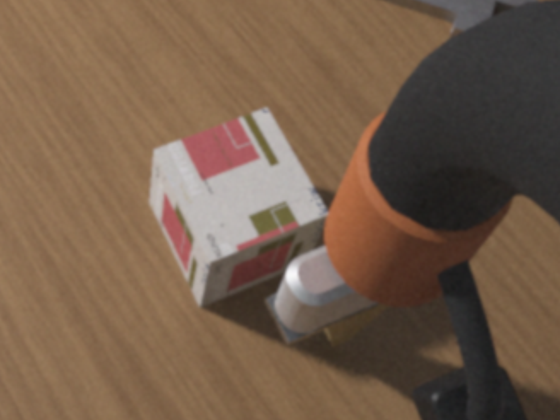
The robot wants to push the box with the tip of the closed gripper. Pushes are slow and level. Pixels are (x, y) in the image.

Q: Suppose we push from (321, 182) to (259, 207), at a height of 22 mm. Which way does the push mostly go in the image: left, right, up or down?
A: left

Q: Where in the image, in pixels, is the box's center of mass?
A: (233, 207)

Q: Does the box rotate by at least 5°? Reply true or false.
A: false
